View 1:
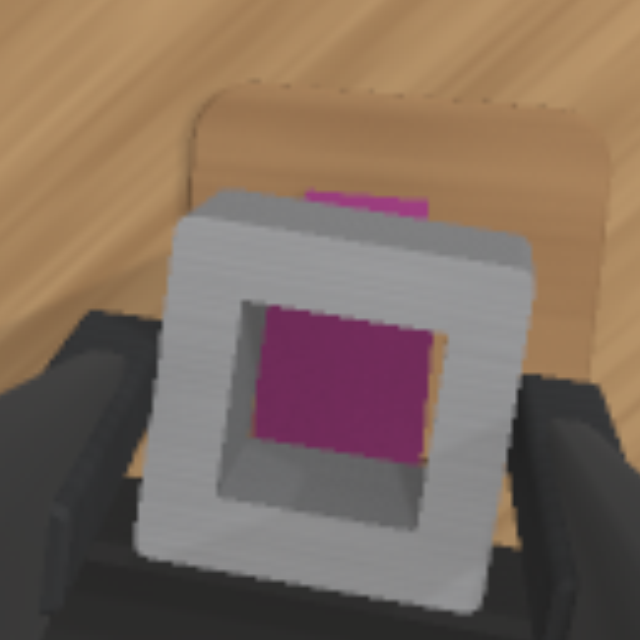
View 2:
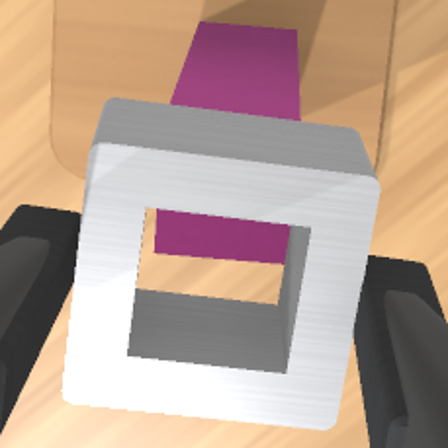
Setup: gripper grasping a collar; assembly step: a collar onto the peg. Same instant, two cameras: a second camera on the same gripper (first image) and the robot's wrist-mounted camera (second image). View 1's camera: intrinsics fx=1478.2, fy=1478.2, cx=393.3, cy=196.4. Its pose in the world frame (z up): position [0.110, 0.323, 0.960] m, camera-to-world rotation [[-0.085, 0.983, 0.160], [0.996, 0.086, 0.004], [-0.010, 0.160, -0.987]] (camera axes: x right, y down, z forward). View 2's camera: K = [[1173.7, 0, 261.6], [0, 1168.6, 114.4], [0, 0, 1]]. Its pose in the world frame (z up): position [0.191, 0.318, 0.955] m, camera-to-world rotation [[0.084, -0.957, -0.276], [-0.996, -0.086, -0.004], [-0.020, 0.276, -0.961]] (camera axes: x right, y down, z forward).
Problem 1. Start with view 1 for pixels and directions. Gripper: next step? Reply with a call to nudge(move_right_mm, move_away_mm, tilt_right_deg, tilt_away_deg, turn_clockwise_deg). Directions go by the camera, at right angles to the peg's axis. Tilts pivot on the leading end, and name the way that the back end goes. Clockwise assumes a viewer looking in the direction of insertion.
nudge(-0.5, 2.6, 4, 0, -4)
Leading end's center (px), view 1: (350, 365)
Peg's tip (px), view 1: (342, 380)
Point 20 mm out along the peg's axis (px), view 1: (331, 457)
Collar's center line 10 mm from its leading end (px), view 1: (337, 398)
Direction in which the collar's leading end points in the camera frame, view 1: [0.07, -0.14, 0.99]
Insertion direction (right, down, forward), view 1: [0.01, -0.16, 0.99]
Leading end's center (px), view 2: (216, 231)
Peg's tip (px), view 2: (226, 195)
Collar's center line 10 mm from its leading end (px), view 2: (217, 270)
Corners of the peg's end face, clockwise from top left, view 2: (161, 124), (301, 136), (288, 265), (153, 253)
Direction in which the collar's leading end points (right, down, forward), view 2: [-0.04, -0.29, 0.96]
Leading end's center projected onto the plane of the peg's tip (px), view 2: (218, 217)
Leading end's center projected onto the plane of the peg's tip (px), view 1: (352, 352)
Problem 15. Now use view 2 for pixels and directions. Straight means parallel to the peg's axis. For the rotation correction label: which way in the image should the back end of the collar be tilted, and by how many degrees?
Left, 4°
